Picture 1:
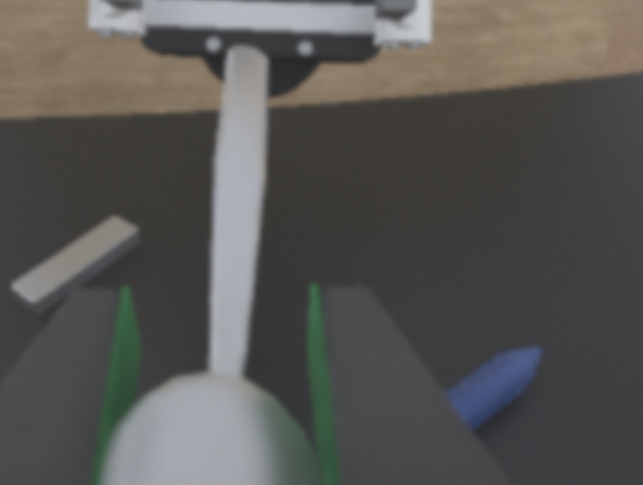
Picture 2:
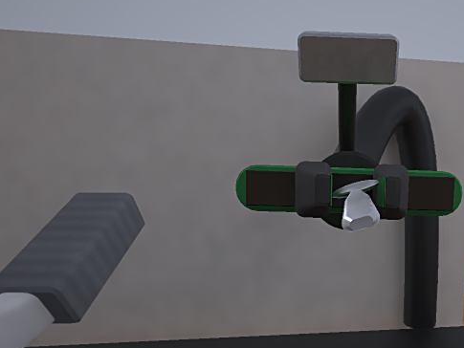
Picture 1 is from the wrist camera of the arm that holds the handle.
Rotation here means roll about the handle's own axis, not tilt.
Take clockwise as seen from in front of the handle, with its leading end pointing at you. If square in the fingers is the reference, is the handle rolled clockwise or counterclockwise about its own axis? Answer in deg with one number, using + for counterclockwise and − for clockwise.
18
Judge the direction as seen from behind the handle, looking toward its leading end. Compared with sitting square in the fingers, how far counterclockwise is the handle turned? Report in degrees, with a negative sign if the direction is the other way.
-18
